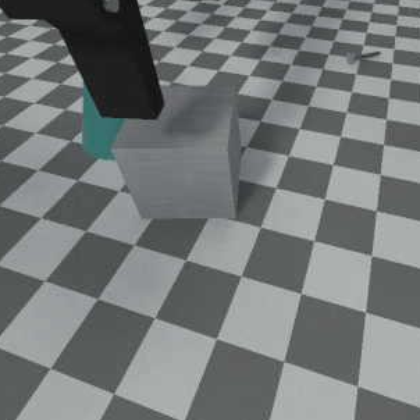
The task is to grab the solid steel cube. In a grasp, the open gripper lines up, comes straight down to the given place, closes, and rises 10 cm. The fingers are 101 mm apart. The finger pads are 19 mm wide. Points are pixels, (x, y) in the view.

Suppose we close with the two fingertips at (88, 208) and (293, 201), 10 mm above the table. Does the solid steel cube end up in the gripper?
Yes
